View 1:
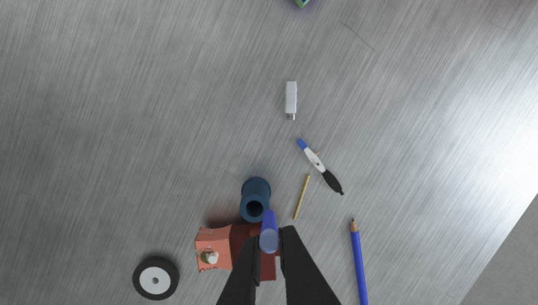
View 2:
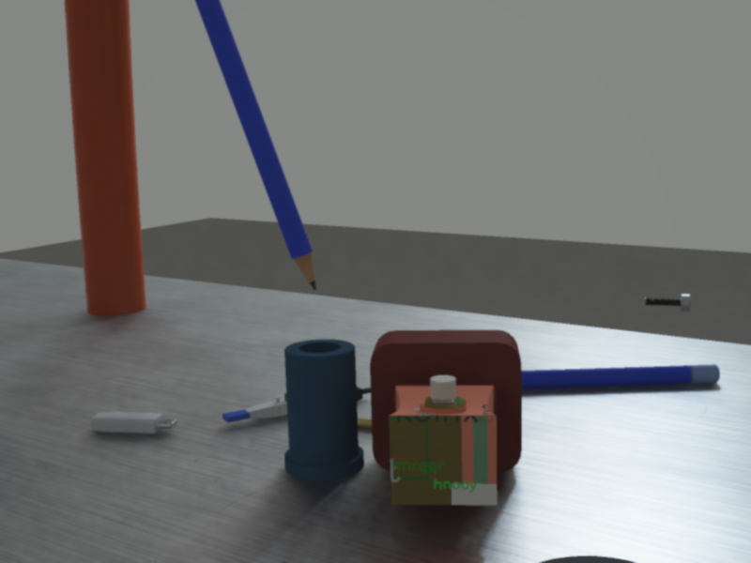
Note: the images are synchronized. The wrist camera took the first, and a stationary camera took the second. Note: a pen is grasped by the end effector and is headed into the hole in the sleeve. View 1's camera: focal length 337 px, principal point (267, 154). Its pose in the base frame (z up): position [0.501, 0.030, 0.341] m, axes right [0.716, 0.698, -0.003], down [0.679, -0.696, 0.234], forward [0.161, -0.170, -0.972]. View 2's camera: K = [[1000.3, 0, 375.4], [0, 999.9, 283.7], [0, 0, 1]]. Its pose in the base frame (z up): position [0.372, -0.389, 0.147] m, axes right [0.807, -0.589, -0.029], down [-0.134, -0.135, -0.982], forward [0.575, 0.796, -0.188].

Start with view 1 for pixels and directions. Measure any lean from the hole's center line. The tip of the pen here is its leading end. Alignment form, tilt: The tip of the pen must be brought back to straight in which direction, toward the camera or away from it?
The tip must be brought back 18° toward the camera.

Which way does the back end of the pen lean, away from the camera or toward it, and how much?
Toward the camera, 18 degrees.

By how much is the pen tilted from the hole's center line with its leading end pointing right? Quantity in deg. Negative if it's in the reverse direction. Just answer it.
1

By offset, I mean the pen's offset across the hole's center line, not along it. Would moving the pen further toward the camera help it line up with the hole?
No

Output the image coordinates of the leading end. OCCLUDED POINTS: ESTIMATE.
(269, 213)

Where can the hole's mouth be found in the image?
(254, 208)

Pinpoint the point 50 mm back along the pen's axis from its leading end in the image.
(269, 219)

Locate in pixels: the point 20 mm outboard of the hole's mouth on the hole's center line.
(253, 217)

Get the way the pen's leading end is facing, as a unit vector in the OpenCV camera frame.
[0.00, 0.09, 1.00]

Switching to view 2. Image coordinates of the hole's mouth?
(319, 347)

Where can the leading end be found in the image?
(315, 289)

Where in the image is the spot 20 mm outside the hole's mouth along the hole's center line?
(317, 297)

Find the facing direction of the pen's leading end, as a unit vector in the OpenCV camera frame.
[0.34, 0.93, 0.13]

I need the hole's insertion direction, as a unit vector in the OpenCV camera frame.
[0.03, 0.98, 0.19]

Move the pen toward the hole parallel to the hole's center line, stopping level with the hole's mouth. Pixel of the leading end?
(317, 338)

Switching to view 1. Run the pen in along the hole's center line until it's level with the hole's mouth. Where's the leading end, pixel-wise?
(269, 204)
